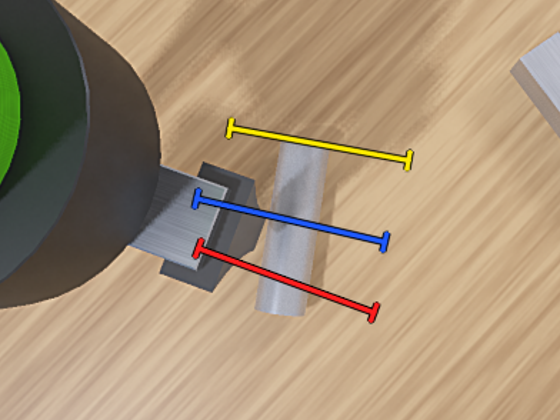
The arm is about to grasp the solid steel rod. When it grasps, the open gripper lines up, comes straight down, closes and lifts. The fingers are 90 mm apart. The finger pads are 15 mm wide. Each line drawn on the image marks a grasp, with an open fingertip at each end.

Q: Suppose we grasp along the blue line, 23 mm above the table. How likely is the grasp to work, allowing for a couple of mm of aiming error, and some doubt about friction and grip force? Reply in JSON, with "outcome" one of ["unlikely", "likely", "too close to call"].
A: {"outcome": "unlikely"}
